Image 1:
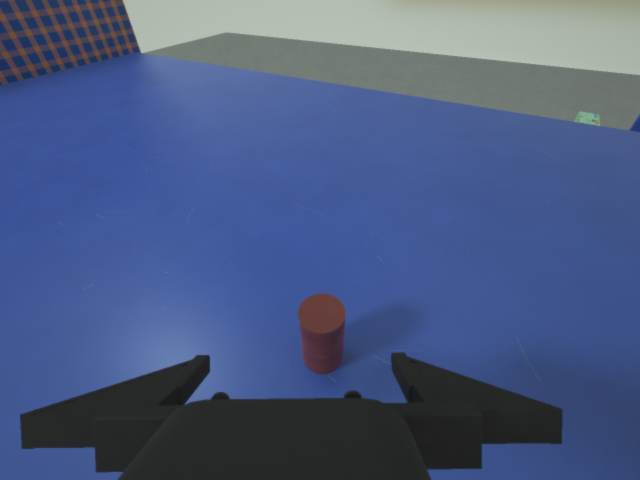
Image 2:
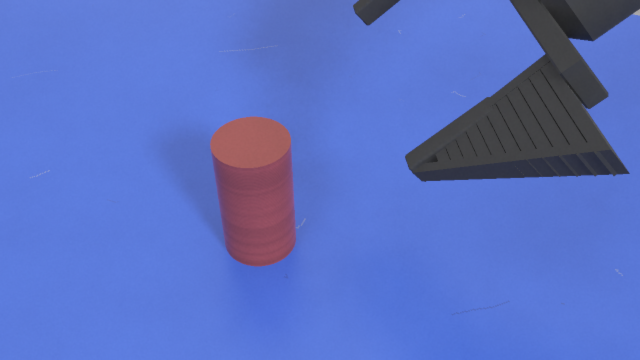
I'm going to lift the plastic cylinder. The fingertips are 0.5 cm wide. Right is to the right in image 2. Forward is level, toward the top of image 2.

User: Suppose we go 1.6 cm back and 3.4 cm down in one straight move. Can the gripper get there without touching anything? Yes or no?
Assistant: Yes
